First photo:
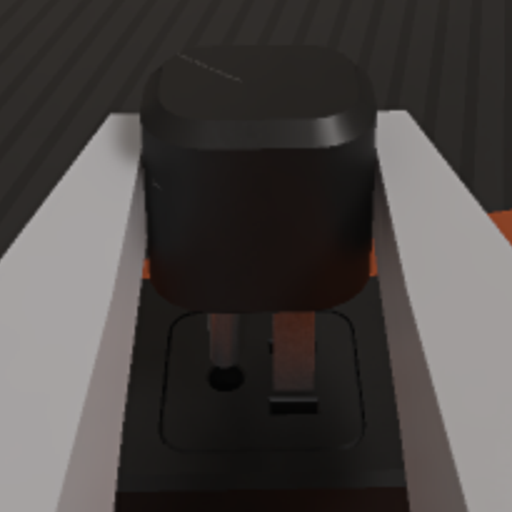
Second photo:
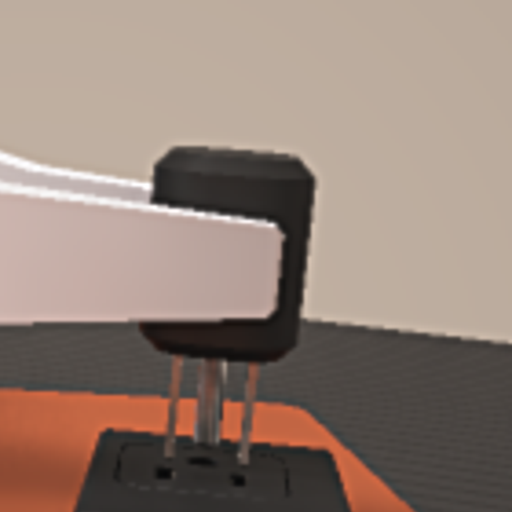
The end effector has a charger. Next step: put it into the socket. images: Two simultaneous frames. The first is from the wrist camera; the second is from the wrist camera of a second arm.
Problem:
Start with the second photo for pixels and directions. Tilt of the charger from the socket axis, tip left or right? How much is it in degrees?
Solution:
0°

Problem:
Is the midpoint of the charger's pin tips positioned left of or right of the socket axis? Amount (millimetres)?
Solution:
right, 0.3 mm
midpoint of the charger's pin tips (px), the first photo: (260, 358)
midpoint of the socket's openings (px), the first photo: (261, 375)
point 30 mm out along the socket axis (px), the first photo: (260, 224)
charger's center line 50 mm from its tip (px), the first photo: (258, 90)
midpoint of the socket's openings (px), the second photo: (202, 469)
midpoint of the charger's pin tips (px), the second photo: (206, 451)
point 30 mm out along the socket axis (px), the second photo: (218, 300)
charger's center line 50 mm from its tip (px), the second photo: (234, 163)
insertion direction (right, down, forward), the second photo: [-0.07, 0.97, 0.21]
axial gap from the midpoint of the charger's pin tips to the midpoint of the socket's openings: 3.3 mm
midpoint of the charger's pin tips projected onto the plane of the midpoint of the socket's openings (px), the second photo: (204, 469)
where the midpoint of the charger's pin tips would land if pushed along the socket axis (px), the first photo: (260, 373)
